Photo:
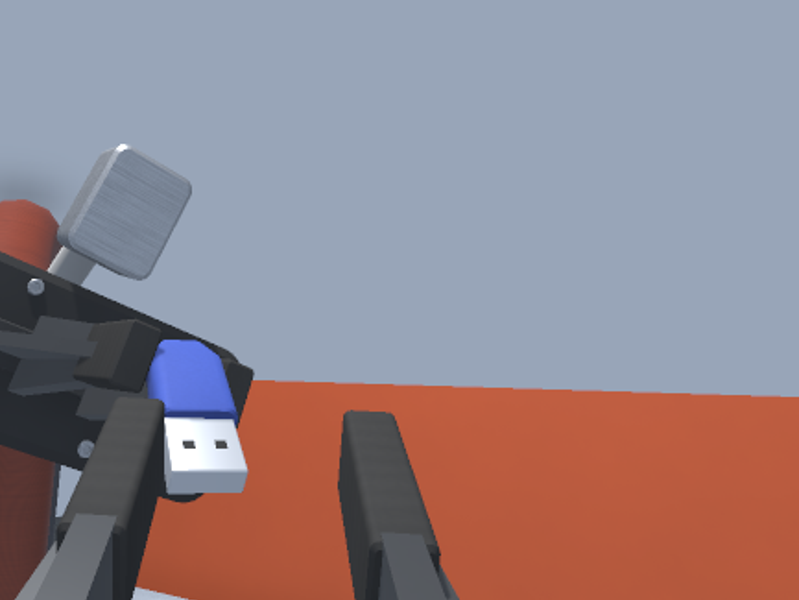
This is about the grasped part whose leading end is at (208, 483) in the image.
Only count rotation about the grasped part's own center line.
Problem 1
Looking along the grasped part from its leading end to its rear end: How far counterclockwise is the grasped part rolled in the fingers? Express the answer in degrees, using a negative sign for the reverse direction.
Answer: 21
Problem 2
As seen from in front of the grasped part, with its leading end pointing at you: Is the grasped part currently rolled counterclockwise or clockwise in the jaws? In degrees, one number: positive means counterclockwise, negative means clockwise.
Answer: 21
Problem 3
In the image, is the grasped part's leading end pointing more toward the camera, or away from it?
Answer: Toward
